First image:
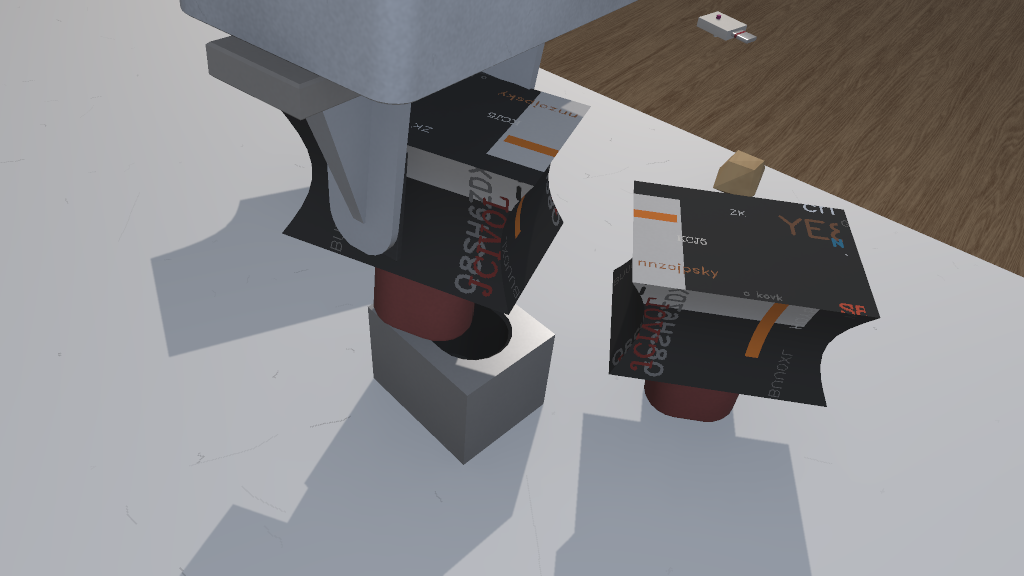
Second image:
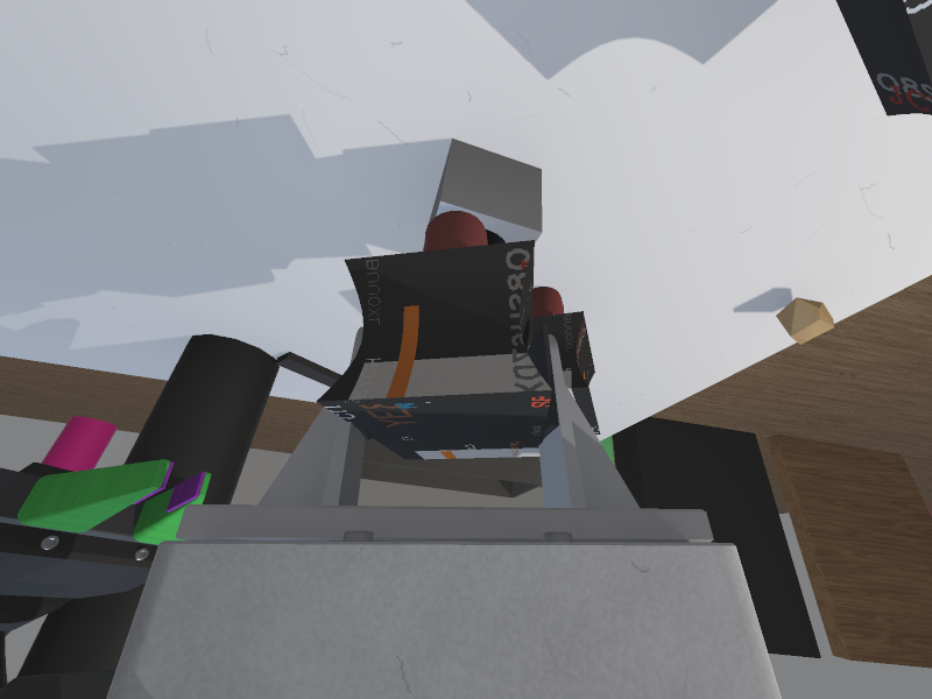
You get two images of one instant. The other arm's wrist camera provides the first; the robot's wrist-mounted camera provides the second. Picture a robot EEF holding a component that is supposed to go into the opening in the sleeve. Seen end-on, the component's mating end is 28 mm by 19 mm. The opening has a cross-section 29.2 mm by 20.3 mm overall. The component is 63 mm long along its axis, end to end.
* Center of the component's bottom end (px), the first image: [422, 313]
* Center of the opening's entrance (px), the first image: [461, 320]
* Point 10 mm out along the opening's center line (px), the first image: [462, 294]
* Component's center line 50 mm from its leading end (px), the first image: [438, 153]
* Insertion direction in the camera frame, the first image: [-0.08, 0.73, 0.68]
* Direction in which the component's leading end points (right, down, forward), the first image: [-0.15, 0.77, 0.62]
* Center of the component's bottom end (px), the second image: [458, 242]
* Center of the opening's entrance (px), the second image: [471, 261]
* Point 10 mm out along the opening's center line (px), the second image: [469, 283]
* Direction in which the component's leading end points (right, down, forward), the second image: [0.00, -0.88, 0.47]
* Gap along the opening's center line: 1 mm
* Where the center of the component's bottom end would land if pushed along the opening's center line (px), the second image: [458, 239]
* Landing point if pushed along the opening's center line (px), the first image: [422, 316]
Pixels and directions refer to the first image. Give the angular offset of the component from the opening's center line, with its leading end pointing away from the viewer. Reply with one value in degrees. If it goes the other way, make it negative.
-3.7
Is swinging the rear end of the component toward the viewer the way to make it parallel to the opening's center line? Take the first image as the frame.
Yes
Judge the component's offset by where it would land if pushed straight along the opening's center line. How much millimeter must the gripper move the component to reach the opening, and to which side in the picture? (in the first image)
11 mm to the right
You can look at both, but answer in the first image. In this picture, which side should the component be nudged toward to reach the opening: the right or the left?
It should be nudged toward the right.
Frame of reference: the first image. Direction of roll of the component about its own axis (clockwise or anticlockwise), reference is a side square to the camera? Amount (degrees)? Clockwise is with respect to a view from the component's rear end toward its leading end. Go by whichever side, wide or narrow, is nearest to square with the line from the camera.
Clockwise, 22.0°
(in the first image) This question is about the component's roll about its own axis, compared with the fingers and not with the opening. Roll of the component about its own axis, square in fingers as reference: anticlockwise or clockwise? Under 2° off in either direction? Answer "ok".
Anticlockwise
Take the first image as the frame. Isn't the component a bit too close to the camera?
No
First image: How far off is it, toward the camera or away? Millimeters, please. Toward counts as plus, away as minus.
-1 mm
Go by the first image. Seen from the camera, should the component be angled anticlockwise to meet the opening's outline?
No
